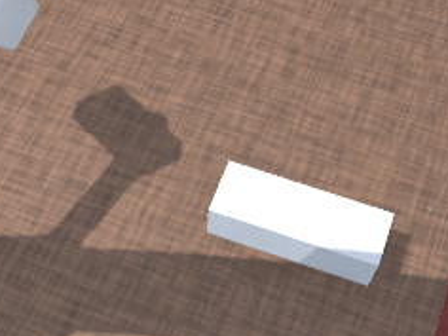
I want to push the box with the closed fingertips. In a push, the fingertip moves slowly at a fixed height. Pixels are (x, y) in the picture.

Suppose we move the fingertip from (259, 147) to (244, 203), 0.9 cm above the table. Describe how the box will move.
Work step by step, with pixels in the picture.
In the picture, it goes mostly down.
The center of mass is at (298, 223).
The push's line passes left of the center of mass.
Pushing down, left of the center of mass, turns it counterclockwise.
Answer: It slides, and turns counterclockwise by about 25° (seen from above).
